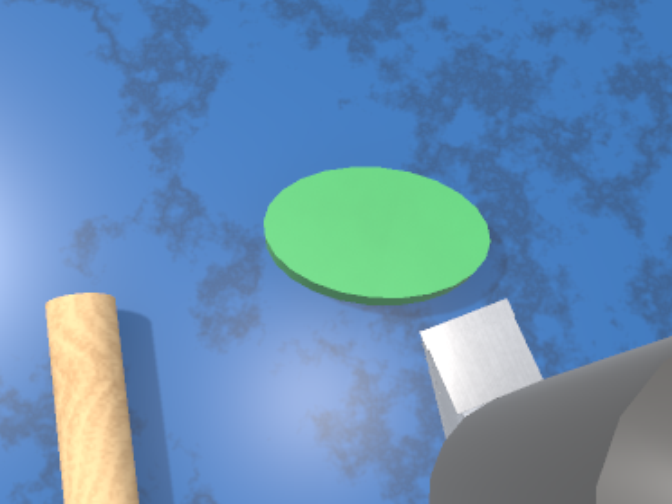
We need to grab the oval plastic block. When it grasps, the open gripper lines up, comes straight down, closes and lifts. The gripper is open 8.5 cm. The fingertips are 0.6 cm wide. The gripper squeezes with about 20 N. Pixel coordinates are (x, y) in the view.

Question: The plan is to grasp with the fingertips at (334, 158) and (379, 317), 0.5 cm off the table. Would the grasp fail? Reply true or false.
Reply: false
